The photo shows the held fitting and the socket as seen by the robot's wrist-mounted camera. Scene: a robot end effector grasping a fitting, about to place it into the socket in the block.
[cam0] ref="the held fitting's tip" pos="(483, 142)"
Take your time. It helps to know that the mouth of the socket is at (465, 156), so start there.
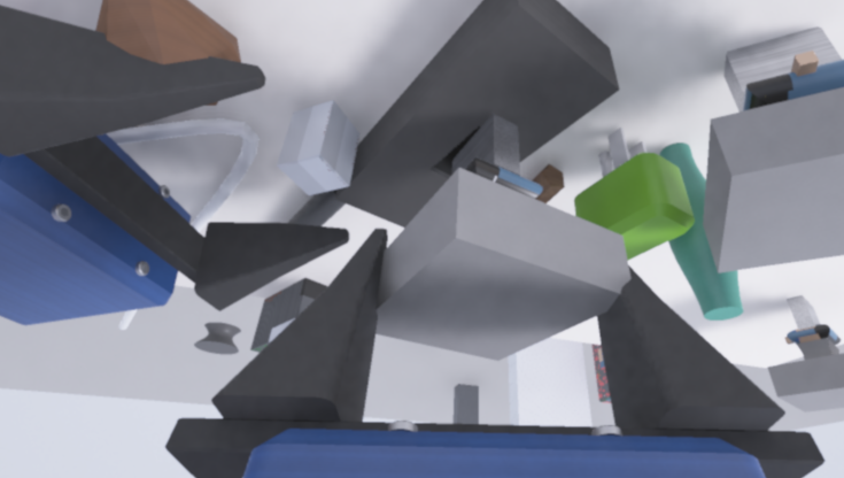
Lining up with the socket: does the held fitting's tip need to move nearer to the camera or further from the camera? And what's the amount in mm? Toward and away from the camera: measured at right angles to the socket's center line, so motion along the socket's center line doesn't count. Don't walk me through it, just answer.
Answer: 7.3 mm further
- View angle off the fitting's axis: 46°
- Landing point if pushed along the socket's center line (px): (483, 141)
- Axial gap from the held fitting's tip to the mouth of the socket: 0.3 mm
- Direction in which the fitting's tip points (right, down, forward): [0.02, -0.84, 0.55]
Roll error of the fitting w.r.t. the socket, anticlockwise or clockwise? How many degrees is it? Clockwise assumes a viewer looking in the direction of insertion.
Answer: 7° anticlockwise
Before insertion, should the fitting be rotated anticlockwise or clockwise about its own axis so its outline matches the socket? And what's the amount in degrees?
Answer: 7° clockwise
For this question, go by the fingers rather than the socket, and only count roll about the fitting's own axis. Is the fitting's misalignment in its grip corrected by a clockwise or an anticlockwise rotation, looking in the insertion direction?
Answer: Anticlockwise
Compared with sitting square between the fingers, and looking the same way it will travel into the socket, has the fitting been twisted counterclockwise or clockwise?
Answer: clockwise
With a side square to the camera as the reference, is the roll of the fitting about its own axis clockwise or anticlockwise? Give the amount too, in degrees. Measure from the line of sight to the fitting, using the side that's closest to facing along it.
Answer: 33° clockwise
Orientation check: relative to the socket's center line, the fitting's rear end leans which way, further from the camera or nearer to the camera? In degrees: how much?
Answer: 1° nearer
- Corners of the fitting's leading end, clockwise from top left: (493, 113), (515, 124), (475, 167), (454, 158)
